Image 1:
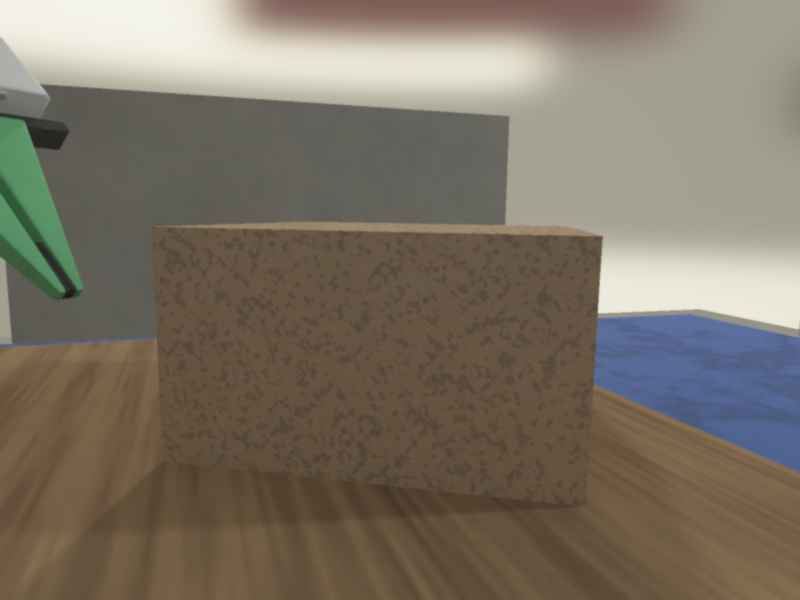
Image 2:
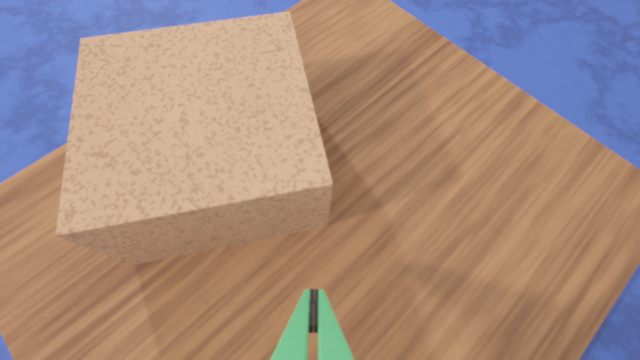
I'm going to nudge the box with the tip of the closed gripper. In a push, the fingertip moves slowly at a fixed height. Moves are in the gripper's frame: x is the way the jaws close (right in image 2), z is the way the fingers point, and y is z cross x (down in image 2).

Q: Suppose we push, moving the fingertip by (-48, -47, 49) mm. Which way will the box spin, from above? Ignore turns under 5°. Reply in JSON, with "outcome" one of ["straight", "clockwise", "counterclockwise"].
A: {"outcome": "straight"}

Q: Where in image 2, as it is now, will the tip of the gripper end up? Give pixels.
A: (230, 162)

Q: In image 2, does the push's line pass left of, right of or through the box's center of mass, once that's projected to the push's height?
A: Through it

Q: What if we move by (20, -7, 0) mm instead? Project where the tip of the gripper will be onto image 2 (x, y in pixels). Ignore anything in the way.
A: (358, 280)

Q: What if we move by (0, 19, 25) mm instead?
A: (314, 289)

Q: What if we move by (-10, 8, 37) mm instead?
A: (297, 258)

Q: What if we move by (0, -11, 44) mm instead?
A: (315, 225)
